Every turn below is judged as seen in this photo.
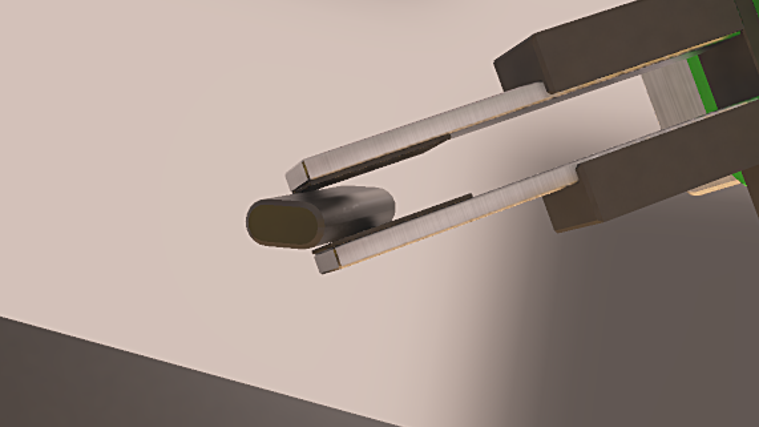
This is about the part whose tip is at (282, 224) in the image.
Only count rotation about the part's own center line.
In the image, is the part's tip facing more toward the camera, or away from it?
Toward
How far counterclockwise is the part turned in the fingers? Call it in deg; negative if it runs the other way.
-23
